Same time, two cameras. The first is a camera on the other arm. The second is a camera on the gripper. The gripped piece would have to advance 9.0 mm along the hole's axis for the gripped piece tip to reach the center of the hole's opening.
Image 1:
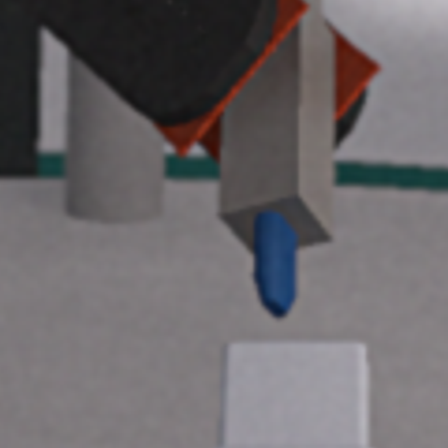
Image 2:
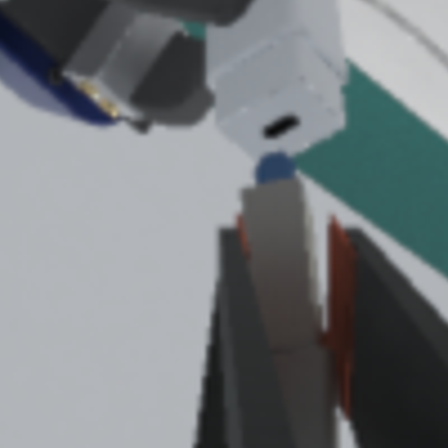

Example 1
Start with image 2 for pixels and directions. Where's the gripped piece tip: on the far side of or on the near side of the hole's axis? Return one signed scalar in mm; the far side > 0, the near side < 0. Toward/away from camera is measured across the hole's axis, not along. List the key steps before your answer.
Image 2: leading end at (274, 155), hole at (280, 127)
Image 1: leading end at (274, 309), hole at (296, 382)
Let g be the gap along the axis, d the offset away from image 2's camera, and s the offset to the right in image 2
s ≈ -1.4 mm
In image 2 it looks 4.7 mm out along the axis: 0.68 g + 0.73 d = 4.7
In image 1 it looks -2.4 mm across the axis (right is positive): 0.83 d + 0.56 s = -2.4
Solving: g = 9.0 mm, d = -1.9 mm
=> -1.9
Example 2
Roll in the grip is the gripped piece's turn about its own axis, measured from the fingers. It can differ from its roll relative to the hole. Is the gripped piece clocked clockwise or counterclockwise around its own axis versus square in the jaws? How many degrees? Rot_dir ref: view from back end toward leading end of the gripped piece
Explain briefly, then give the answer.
Across its leading end, its midline runs from (262, 158) to (286, 153)
Square in the fingers, that would run from (261, 155) to (286, 155)
So it's rolled about 16° counterclockwise
=> 16° counterclockwise
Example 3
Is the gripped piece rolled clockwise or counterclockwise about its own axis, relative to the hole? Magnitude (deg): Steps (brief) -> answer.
Across its leading end, its midline runs from (262, 158) to (286, 153)
Matched to the hole, that would run from (264, 161) to (284, 150)
So it's rolled about 23° clockwise
=> 23° clockwise
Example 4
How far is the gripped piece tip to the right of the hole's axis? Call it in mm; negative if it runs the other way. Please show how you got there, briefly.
Leading end at (274, 155), hole at (280, 127)
Gap along the axis ≈ 9.0 mm
Pushed straight in, it lands at (271, 119)
Its miss has a component of 8.4 px left
Scale that way ≈ 5.82 px/mm
Offset = 8.4 / 5.82 = 1.4 mm
=> -1.4
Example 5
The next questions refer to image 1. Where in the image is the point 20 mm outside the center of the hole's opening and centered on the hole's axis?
(298, 227)
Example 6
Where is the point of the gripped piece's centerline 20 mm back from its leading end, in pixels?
(278, 164)
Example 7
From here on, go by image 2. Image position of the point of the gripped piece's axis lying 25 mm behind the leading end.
(281, 269)
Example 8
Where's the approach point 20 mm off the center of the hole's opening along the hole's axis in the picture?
(286, 211)
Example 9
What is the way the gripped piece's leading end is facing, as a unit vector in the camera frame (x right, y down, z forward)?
[0.00, -0.76, 0.64]
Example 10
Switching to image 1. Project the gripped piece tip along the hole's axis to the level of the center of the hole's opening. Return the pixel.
(272, 382)
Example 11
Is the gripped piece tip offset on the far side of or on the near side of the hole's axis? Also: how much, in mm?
0.1 mm to the near side
